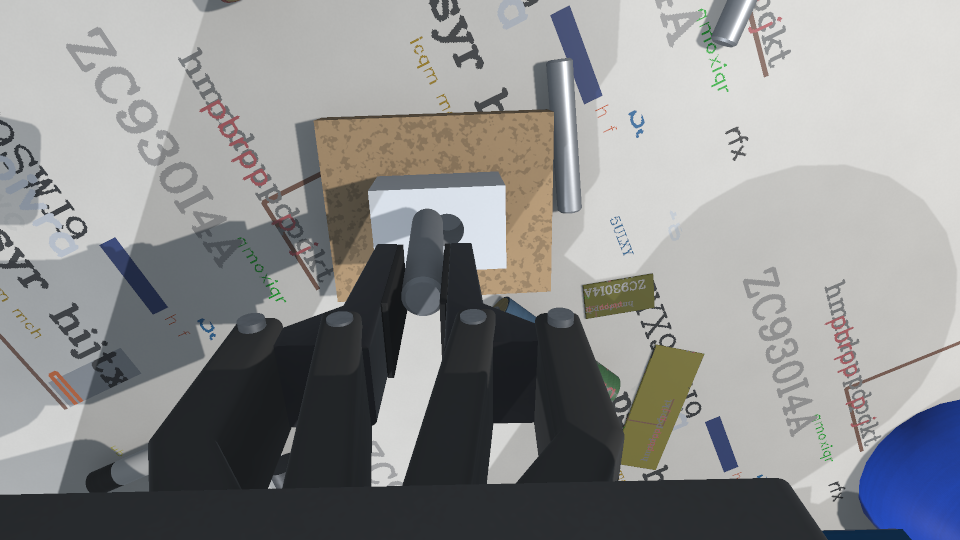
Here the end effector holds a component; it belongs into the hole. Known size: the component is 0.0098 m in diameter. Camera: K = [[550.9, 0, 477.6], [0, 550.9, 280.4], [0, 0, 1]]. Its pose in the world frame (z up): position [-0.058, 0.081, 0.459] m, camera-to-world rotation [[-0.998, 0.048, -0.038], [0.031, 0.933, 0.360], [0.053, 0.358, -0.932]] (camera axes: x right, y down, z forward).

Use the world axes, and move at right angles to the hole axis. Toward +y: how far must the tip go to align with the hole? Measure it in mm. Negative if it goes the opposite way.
+5.3
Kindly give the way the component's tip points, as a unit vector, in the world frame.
[0.01, -0.04, -1.00]
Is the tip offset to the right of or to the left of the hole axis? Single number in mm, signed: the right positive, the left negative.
-6.2
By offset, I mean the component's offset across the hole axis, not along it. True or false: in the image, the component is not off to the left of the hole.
False
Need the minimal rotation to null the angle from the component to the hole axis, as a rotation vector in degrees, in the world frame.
[2, 1, 0]
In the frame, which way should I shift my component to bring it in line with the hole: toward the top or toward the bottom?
bottom
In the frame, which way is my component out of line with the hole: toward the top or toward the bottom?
top
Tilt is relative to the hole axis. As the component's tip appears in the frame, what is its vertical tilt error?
Tip tilted up
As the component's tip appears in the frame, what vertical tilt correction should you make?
Tip tilted down
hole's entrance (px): [447, 230]
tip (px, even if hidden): [427, 222]
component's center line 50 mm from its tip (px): [423, 284]
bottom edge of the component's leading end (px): [427, 234]
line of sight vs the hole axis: 16°
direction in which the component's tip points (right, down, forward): [-0.07, -0.39, 0.92]
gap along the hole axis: 9.1 mm
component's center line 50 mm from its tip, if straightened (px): [420, 277]
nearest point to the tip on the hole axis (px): [447, 237]
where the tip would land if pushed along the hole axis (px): [428, 215]
